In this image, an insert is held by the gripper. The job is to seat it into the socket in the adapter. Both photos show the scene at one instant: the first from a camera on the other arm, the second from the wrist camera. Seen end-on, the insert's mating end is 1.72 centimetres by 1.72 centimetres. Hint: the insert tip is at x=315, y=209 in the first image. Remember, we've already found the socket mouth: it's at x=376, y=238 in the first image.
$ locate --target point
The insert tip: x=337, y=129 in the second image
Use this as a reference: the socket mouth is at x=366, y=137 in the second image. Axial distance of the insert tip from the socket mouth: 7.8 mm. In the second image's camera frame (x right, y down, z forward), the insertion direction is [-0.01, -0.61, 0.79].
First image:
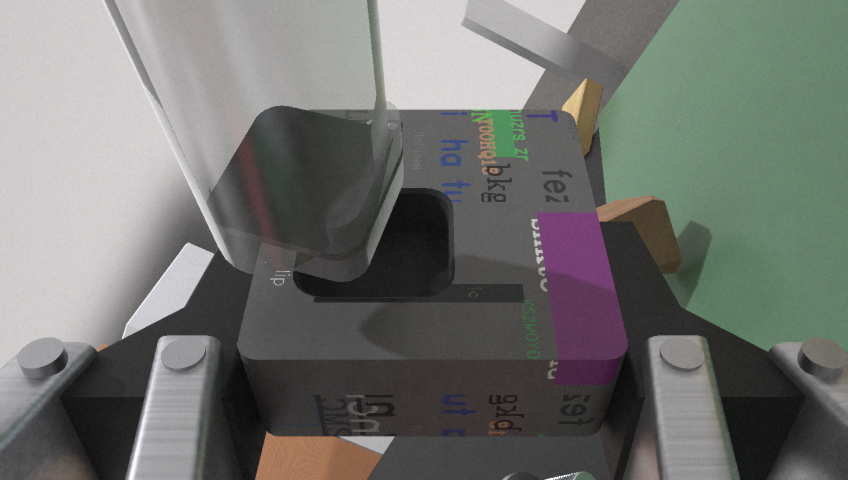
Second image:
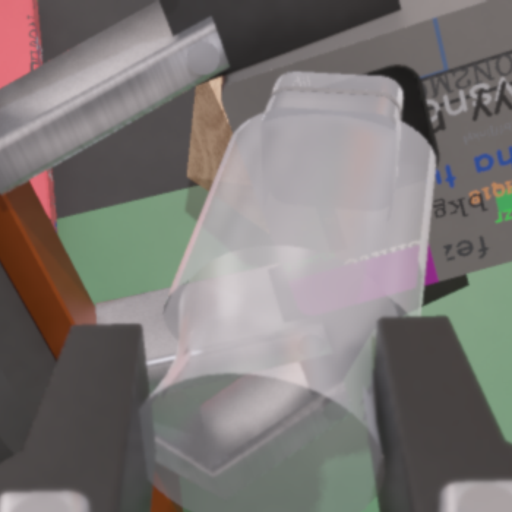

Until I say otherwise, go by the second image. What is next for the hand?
Tilt the insert's rear end 11.4° right, pivoting on its leading end. Turn it 17.0° counterclockwise, as seen from its rear end. Shift the insert 3.8 mm right and 6.0 mm to the far side. Then slide it straight in.

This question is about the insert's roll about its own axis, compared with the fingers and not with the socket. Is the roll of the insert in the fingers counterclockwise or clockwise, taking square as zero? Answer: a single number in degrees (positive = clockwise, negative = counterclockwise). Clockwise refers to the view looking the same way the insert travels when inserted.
-0.3

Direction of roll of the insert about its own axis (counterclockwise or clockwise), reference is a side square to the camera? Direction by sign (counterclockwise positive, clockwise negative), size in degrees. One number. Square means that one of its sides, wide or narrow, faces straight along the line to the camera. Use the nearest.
11.2
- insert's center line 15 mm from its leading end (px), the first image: x=292, y=117
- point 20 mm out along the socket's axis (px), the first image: x=366, y=102
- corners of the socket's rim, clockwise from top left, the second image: x=288, y=101, x=413, y=61, x=440, y=172, x=323, y=206
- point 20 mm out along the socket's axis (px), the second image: x=380, y=205
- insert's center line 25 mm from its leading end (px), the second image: x=312, y=231
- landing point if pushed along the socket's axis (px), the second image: x=333, y=105
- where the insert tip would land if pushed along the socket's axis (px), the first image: x=322, y=257
